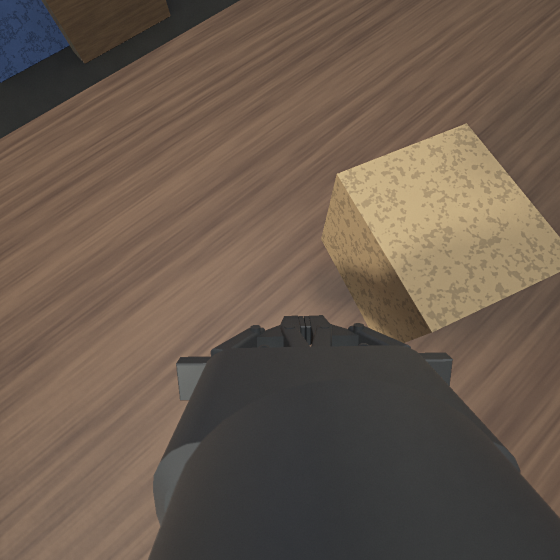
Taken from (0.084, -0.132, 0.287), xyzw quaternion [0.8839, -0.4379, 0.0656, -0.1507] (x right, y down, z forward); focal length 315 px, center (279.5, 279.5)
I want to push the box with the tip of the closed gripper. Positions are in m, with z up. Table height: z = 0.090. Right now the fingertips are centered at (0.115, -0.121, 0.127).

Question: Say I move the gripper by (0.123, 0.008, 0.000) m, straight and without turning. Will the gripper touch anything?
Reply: Yes

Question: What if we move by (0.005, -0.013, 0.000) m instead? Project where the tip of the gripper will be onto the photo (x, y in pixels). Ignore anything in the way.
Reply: (329, 333)

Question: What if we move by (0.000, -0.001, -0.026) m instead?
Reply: (302, 333)

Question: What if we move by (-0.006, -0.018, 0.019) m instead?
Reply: (331, 351)

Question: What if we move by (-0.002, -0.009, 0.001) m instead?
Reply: (316, 337)
